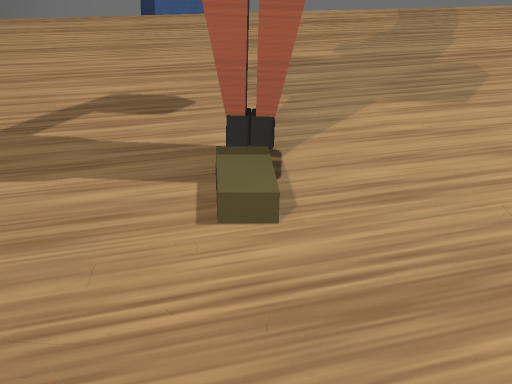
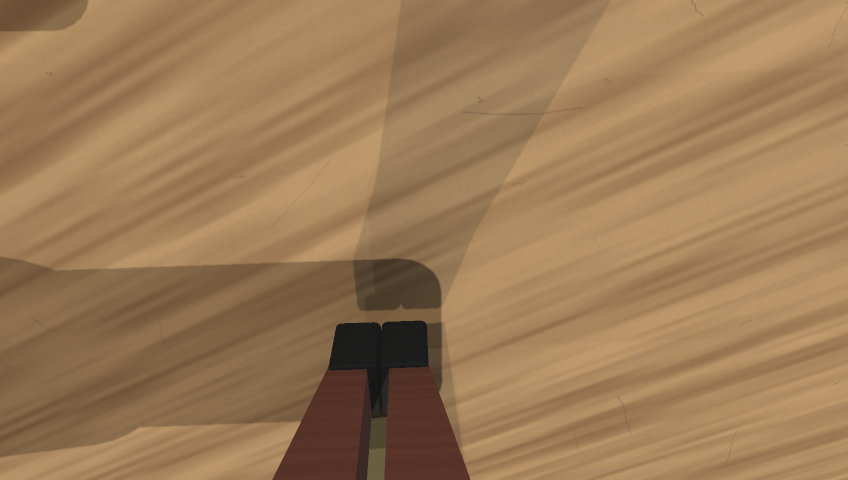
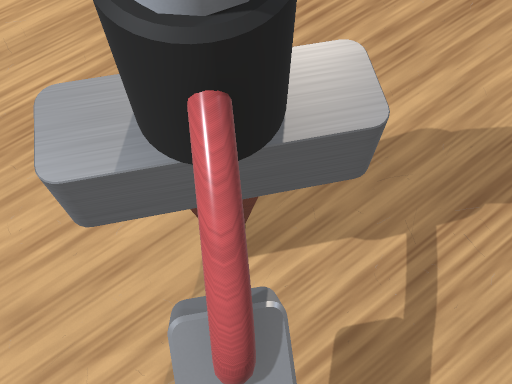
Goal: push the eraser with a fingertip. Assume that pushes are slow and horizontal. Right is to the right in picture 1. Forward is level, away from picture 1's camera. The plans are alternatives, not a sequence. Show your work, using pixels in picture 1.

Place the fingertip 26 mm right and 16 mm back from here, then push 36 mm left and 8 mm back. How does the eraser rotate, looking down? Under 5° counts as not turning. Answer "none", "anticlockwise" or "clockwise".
Center of mass: (244, 182)
Path: (307, 154) to (228, 157)
Looking along the push, its line passes 27 mm right of the center of mass.
Pushing on the right turns it counterclockwise.
Answer: anticlockwise

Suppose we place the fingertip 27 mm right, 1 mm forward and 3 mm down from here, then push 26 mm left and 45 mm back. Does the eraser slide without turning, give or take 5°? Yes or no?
Center of mass: (244, 182)
Path: (307, 149) to (252, 179)
The line of the push goes through the center of mass.
The fingertip meets that side 56° from head-on, so it slides along it, and the force ends up right of the center of mass.
That turns it counterclockwise.
Answer: No

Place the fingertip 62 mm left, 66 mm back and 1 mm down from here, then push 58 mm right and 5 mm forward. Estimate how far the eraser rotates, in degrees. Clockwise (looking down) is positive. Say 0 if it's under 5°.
Center of mass: (244, 182)
Path: (93, 189) to (241, 188)
Looking along the push, its line passes 10 mm right of the center of mass.
Pushing on the right turns it counterclockwise.
Answer: -31

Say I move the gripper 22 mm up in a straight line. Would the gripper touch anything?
Path of the gripper's tip: (250, 143) to (251, 98)
Height above the table: 8 mm to 30 mm
Nothing is in the way.
Answer: No.
